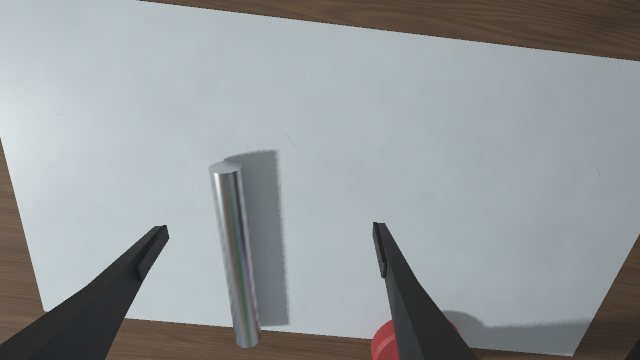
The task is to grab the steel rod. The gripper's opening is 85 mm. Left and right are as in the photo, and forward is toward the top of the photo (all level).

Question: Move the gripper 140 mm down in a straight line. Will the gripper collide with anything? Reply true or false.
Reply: false
